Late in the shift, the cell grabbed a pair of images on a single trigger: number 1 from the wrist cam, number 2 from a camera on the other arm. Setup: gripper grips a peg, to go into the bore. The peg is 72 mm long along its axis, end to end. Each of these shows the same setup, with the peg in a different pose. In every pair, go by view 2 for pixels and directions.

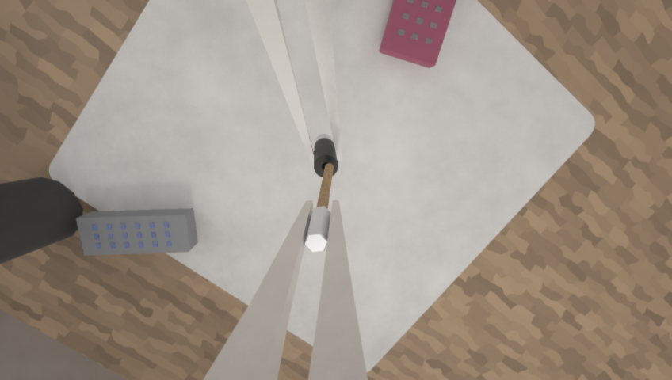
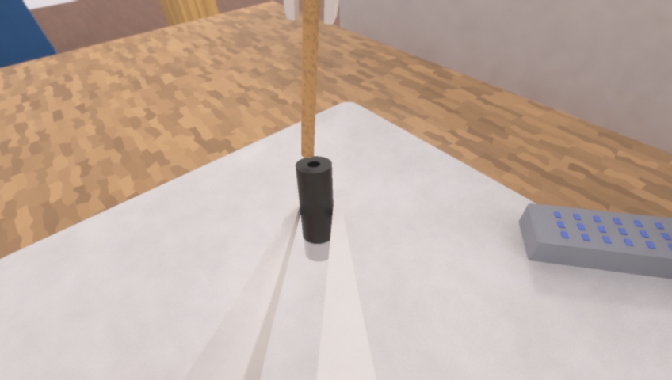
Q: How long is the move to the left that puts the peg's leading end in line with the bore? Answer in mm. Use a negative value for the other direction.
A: -2.0
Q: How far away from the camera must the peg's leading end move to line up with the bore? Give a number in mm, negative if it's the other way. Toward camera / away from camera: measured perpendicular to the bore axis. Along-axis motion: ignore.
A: 0.6
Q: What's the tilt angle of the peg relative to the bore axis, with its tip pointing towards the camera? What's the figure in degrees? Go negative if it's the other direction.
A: -2
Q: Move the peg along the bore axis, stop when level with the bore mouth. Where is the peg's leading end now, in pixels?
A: (308, 165)

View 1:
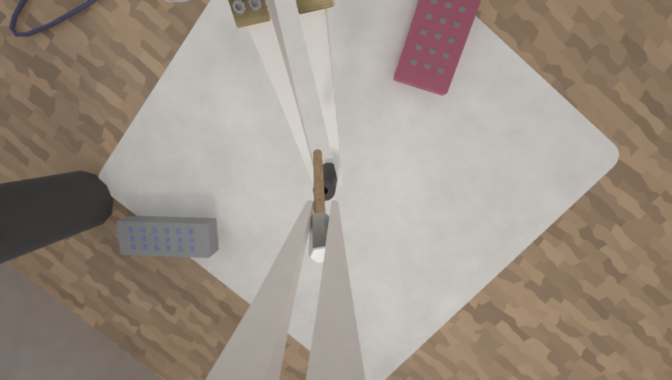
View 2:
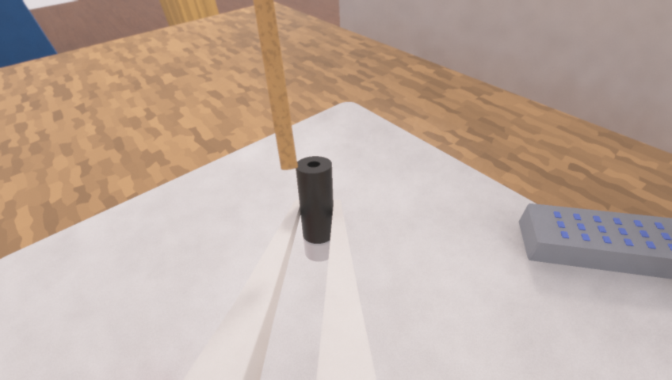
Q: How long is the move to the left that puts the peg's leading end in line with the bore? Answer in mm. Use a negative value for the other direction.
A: -7.7
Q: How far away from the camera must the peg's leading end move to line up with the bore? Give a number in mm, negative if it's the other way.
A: 26.2
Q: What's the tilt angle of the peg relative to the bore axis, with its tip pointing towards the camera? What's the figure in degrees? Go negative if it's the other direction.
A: 15
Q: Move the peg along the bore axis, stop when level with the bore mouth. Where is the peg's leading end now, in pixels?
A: (294, 207)
